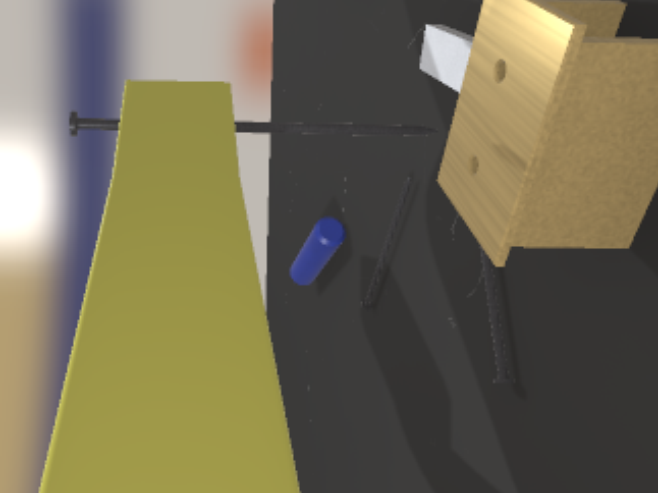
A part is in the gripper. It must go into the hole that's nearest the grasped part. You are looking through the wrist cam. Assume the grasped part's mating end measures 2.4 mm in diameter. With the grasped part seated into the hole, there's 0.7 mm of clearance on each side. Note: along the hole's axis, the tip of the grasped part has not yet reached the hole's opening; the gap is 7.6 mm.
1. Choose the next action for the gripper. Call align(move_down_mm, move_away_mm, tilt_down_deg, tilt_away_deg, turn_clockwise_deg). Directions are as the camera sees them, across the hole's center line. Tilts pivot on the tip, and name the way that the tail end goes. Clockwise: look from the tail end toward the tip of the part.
align(7.0, -0.4, 0, 0, 0)

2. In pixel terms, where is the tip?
(437, 131)

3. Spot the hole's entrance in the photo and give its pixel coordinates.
(472, 164)

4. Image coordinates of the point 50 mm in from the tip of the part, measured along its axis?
(202, 126)

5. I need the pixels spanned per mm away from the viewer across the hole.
2.2

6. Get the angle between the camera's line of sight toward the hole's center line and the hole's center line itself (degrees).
65°

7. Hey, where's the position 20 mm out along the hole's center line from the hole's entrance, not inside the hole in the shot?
(379, 163)

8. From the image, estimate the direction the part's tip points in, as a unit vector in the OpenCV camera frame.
[1.00, 0.02, 0.02]

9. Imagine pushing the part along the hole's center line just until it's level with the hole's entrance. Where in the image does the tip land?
(473, 131)
